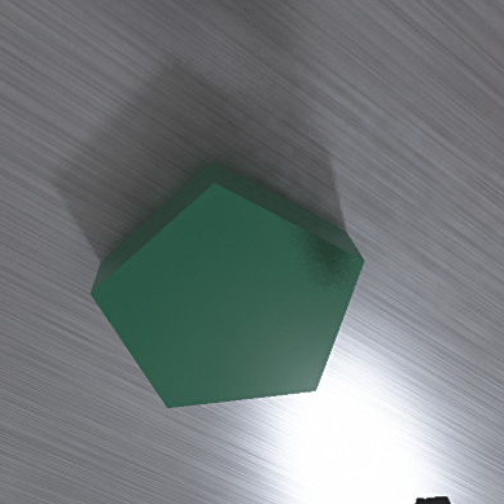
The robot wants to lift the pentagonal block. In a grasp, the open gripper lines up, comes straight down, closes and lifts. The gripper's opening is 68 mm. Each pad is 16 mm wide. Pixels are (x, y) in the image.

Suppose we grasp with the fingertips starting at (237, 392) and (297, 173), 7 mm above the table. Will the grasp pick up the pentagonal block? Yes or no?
Yes
